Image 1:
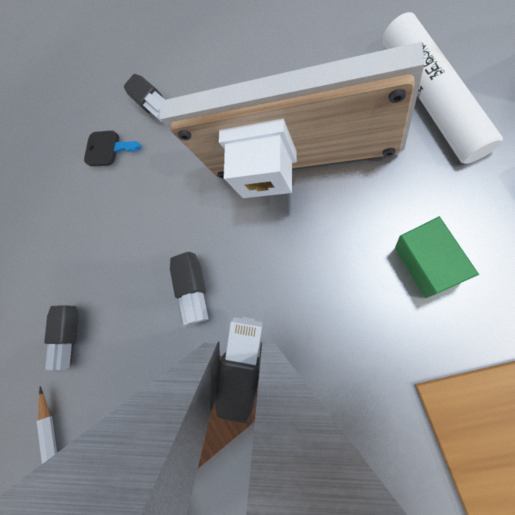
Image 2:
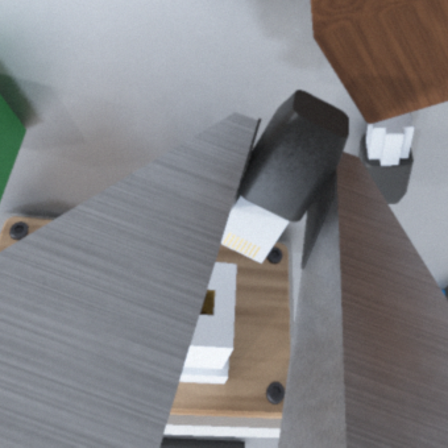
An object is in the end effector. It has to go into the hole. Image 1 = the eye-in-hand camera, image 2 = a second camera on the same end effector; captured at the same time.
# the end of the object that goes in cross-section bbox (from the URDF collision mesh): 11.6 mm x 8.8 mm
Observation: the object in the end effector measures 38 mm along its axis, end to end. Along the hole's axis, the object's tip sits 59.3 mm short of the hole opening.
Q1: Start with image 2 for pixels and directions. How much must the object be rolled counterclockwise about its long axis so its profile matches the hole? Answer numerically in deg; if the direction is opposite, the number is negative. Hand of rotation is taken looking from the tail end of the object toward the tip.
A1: 15
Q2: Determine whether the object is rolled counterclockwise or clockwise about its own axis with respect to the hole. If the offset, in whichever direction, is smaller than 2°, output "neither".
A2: Clockwise
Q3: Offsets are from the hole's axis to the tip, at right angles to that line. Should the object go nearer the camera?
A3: No
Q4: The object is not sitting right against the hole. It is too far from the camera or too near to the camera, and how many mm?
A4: Too near to the camera, by 10.4 mm.
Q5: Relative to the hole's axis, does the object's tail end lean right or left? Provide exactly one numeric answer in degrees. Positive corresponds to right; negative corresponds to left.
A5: 7
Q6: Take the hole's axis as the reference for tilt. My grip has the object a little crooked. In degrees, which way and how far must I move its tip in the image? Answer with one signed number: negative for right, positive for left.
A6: -7°
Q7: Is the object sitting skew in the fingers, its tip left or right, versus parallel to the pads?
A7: Left
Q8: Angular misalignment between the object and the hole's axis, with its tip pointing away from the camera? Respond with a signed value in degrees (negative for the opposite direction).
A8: -19
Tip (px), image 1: (247, 321)
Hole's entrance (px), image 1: (259, 186)
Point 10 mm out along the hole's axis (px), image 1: (259, 207)
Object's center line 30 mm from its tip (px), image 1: (236, 395)
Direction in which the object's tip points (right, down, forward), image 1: [0.15, -0.98, -0.13]
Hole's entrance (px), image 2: (194, 301)
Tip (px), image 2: (239, 241)
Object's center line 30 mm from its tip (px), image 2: (303, 140)
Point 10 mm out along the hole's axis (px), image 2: (200, 286)
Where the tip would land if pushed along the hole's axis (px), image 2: (193, 344)
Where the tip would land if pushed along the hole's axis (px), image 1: (249, 175)
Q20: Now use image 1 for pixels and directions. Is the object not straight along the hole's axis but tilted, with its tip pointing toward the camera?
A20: Yes
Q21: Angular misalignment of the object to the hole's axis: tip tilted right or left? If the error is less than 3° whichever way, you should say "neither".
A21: Right
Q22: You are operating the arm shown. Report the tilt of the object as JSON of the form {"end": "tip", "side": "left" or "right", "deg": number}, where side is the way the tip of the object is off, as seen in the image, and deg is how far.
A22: {"end": "tip", "side": "right", "deg": 8}
